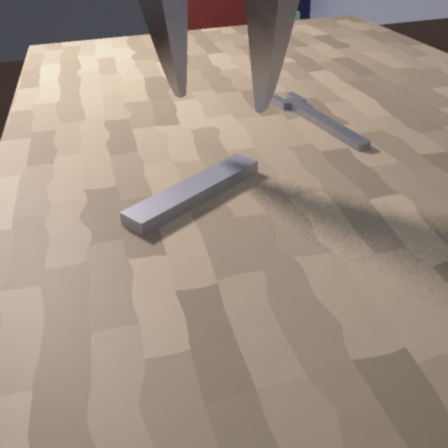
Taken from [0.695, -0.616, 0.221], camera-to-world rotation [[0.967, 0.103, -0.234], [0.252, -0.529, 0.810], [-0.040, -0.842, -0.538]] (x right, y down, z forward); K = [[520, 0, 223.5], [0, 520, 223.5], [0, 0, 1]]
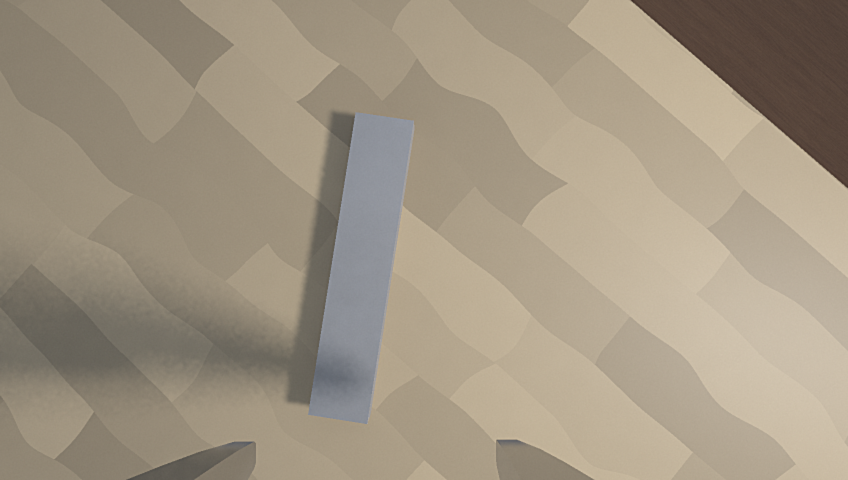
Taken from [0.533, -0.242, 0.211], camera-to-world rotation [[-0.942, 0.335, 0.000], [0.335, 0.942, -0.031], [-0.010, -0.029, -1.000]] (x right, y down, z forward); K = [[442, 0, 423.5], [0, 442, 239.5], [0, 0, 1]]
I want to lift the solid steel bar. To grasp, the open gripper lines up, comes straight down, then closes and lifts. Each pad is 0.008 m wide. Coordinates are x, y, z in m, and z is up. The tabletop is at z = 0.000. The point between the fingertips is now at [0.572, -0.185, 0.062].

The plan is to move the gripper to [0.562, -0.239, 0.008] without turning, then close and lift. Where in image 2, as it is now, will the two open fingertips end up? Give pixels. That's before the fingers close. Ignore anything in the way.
[284, 281] and [458, 279]

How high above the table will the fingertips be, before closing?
0.008 m

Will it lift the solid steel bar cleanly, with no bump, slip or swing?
Yes.

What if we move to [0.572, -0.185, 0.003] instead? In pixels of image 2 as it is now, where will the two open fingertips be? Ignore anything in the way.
[305, 395] and [476, 394]

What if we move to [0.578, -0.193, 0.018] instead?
[277, 395] and [461, 394]
